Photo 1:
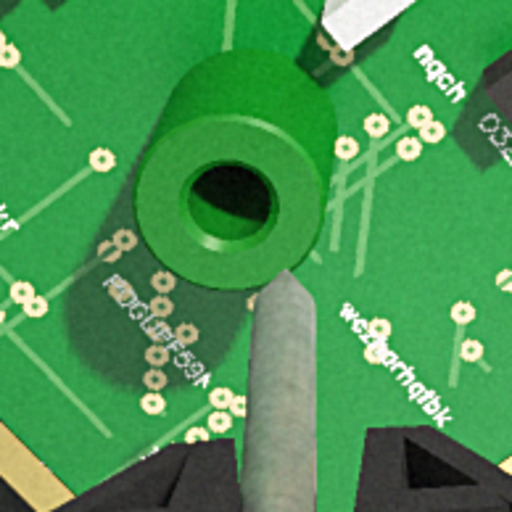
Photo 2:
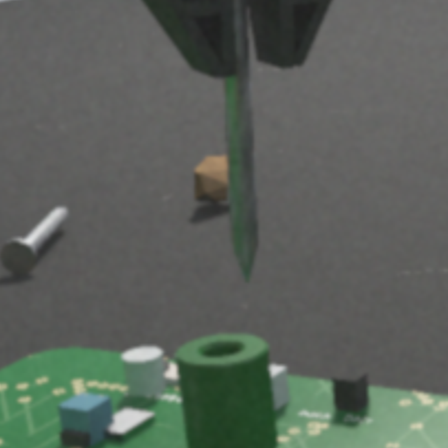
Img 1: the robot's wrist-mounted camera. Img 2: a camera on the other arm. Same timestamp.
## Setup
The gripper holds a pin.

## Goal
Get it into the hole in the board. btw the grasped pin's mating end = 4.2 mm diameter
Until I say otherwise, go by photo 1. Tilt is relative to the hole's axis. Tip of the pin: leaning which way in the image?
Left

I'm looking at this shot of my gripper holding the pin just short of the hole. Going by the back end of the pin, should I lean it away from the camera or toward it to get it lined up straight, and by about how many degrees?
Away from the camera, 2°

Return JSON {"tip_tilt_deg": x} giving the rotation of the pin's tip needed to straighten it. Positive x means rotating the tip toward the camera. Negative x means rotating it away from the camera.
{"tip_tilt_deg": 2}

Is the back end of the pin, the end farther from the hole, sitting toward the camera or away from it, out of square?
Toward the camera

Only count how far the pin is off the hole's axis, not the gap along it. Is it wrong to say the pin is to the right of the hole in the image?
No

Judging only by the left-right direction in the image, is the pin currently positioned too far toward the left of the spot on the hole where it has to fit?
No
